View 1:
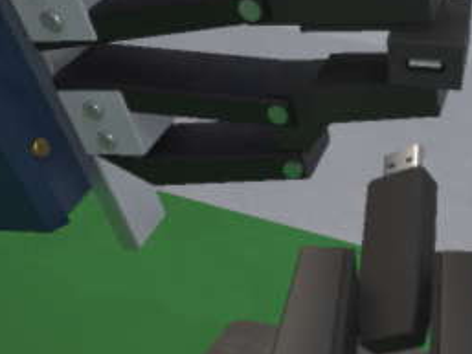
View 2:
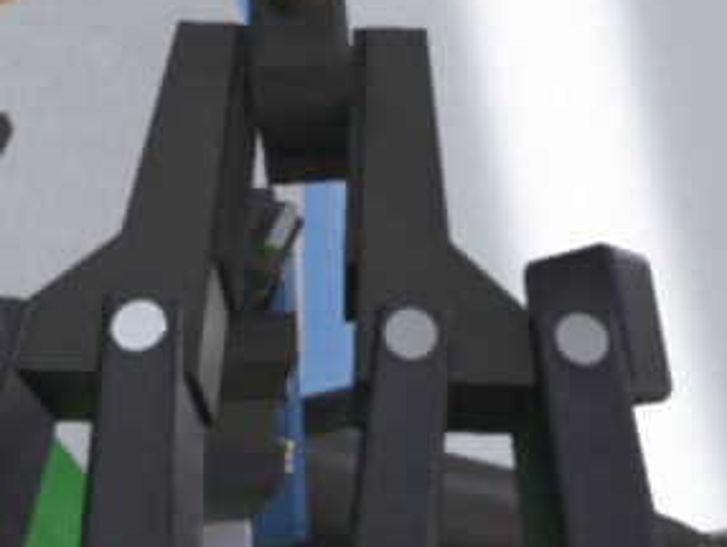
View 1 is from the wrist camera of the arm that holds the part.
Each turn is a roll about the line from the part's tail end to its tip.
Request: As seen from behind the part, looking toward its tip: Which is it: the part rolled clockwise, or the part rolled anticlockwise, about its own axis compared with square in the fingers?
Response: anticlockwise
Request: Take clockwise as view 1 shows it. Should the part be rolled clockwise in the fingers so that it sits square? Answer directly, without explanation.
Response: yes
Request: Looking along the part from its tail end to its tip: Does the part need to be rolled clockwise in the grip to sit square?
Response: yes
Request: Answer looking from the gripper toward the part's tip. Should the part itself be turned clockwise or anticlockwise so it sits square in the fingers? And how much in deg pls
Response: 28.4° clockwise
